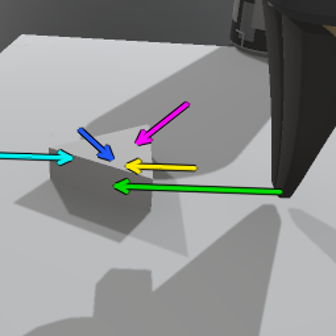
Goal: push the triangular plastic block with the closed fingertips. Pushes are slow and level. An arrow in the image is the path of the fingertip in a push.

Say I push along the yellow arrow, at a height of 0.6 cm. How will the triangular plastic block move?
It slides along with almost no turn.
